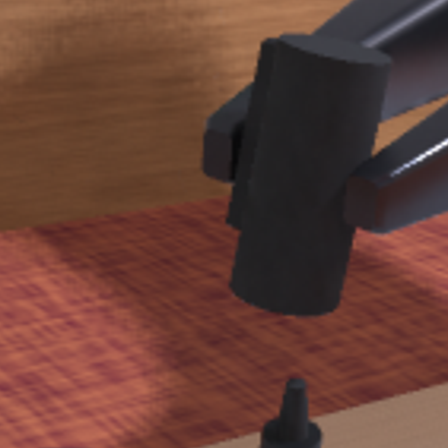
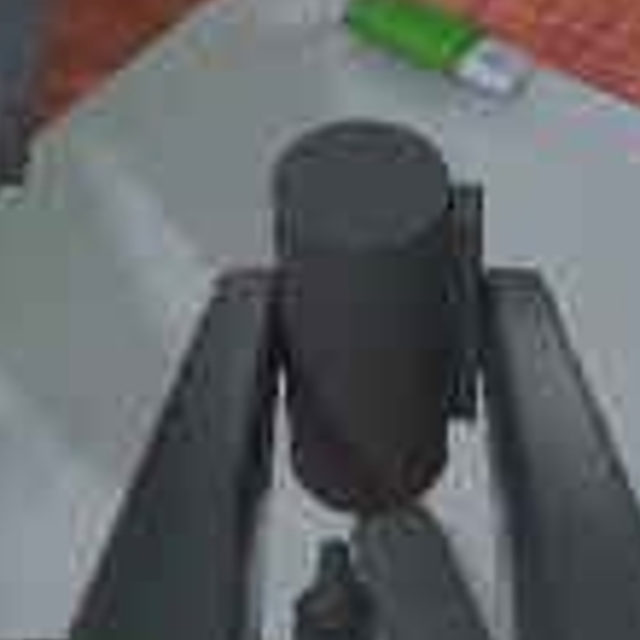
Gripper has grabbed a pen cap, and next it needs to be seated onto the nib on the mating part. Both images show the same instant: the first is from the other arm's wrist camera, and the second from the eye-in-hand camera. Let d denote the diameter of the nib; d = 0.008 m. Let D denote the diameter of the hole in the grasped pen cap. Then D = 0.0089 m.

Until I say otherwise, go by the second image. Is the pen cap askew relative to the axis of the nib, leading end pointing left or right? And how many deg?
right, 1 degree
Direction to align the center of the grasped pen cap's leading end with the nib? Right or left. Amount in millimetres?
left, 2.9 mm
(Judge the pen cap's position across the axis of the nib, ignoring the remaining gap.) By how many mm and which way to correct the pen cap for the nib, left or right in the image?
2.9 mm left
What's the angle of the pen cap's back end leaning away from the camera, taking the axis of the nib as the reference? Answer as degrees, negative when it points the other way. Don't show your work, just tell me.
-11
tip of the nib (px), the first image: (296,383)
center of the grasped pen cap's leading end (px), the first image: (283,296)
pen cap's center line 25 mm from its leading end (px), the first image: (327,89)
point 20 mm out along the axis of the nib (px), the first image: (311,231)
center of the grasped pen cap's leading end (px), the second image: (369,449)
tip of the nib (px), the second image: (334,547)
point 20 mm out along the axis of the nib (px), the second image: (331,351)
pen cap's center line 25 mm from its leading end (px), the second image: (362,229)
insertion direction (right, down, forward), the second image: [0.00, 0.92, 0.39]
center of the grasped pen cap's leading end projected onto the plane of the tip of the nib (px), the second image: (369,550)
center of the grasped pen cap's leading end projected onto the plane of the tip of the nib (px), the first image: (277,374)
